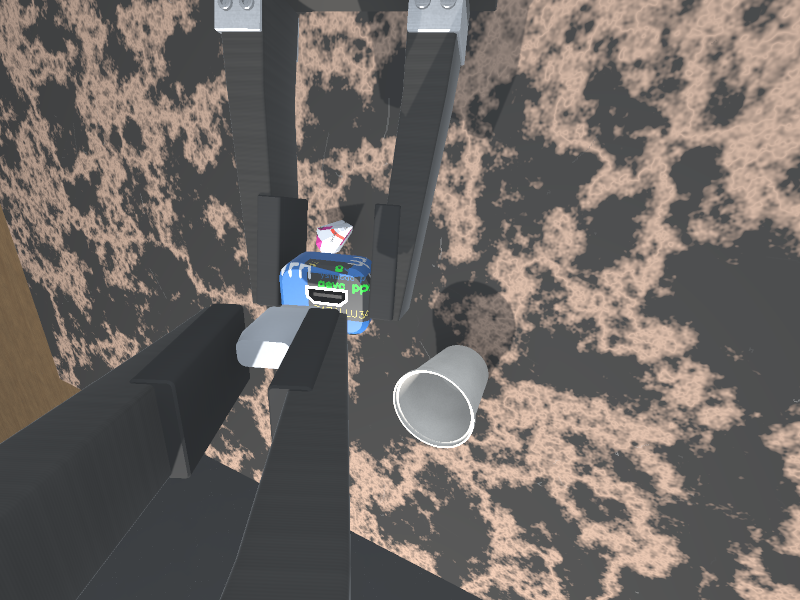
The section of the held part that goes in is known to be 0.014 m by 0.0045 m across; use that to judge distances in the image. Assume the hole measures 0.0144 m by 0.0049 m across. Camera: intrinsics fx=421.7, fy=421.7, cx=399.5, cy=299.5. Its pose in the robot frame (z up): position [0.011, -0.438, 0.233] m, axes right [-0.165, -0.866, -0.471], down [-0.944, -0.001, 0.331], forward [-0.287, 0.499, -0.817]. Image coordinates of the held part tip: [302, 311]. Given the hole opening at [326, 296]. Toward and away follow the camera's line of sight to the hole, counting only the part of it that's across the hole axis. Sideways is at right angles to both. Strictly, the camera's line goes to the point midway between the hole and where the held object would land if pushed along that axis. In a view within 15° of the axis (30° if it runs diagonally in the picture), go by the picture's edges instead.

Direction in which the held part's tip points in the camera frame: [0.11, -0.35, 0.93]
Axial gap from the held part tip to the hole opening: 9.1 mm
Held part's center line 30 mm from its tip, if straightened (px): [261, 353]
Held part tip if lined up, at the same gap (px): [317, 306]
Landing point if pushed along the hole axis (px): [312, 301]
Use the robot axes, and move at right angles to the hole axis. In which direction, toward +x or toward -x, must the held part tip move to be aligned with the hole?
+x
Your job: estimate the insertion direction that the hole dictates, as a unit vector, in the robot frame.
[0.08, 0.27, -0.96]
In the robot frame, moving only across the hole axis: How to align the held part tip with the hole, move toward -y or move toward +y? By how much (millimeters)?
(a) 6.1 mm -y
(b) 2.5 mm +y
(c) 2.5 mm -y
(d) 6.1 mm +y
a
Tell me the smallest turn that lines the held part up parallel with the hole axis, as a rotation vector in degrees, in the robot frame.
[-6, -2, -1]
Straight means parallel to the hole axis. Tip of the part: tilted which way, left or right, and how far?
2° to the left
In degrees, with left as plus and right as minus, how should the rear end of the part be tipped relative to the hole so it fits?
+2°
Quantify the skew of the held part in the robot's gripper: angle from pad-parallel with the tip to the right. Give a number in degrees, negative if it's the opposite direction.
6
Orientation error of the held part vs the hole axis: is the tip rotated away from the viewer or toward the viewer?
Away
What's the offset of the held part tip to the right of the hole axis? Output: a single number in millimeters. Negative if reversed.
-2.7
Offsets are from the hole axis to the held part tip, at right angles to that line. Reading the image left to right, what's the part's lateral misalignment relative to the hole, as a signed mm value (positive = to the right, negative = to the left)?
-2.7 mm
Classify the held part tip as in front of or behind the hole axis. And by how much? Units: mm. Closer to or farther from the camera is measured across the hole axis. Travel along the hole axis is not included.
Behind, 5.8 mm
